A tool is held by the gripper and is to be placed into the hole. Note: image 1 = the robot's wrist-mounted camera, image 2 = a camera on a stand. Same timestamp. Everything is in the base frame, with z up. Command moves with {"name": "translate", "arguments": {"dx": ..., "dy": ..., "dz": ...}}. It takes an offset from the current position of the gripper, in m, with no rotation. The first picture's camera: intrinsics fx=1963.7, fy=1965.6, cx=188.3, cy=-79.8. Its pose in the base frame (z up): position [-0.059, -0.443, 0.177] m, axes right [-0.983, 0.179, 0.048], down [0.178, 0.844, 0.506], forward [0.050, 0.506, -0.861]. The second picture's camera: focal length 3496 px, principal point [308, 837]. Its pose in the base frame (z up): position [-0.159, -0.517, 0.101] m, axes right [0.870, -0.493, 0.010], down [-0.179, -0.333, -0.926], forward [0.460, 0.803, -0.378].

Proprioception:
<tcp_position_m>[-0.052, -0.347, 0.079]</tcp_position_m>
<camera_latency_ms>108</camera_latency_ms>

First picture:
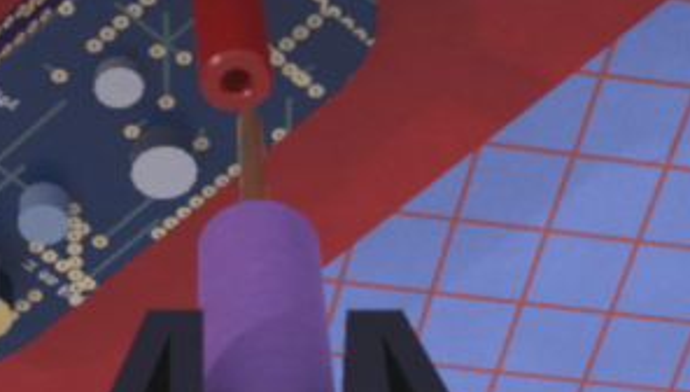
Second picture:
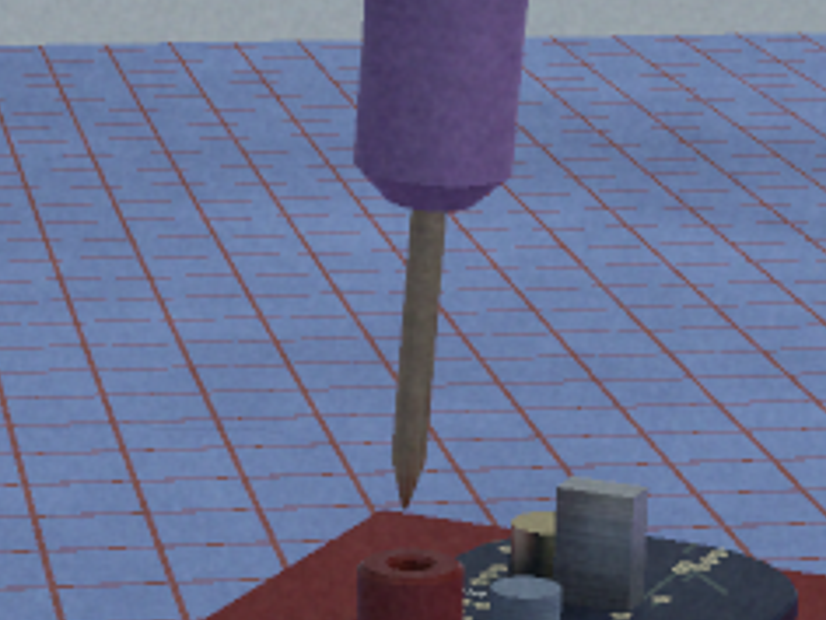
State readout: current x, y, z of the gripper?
[-0.052, -0.347, 0.079]

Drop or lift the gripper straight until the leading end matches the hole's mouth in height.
{"name": "translate", "arguments": {"dx": 0.000, "dy": 0.000, "dz": -0.004}}
